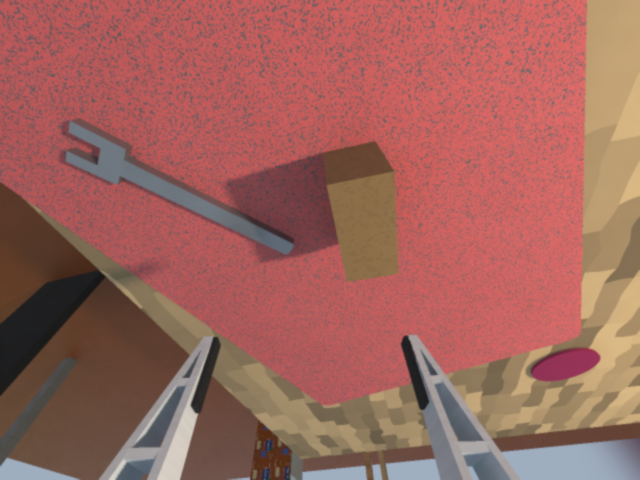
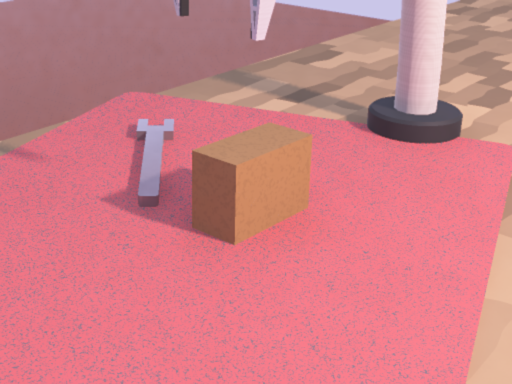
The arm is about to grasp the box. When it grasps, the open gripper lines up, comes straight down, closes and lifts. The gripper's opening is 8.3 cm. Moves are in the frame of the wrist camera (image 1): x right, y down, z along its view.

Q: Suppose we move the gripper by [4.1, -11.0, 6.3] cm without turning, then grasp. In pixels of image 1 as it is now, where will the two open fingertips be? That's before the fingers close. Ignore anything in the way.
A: [314, 146] and [432, 148]

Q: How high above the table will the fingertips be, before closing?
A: 1.6 cm

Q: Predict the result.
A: A finger catches its edge, and pushes it aside.
